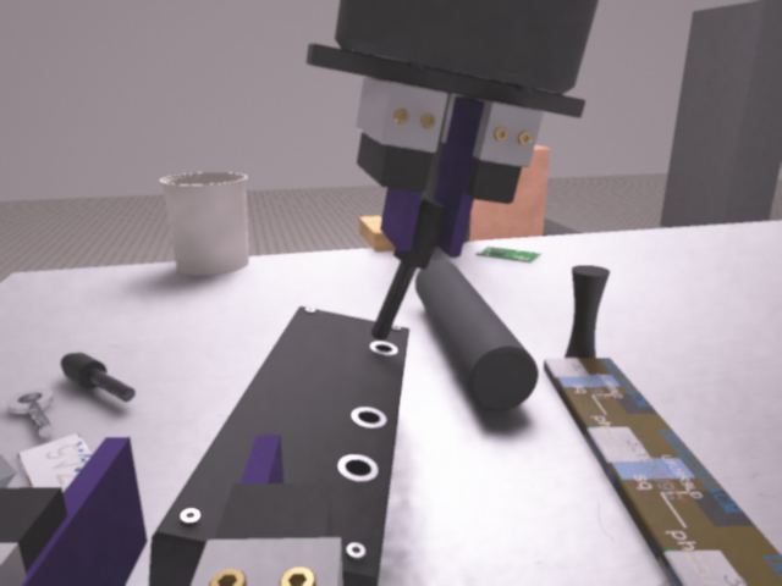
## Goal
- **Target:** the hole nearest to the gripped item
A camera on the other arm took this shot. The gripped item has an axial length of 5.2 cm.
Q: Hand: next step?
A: Swing the gripped item's back end 11° left and 5° towards the camera, pivoting on its tip. Shift the gripped item 3 mm right and 1 mm away from the camera. Then push it straight in.

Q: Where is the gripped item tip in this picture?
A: (377, 337)

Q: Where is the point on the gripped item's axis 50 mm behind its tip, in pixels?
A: (432, 207)

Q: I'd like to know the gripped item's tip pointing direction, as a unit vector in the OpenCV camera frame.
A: [-0.37, 0.89, 0.26]

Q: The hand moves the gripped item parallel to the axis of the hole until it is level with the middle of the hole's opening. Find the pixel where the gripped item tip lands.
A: (375, 347)

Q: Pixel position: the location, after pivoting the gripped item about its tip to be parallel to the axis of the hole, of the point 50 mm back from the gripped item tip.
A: (404, 200)
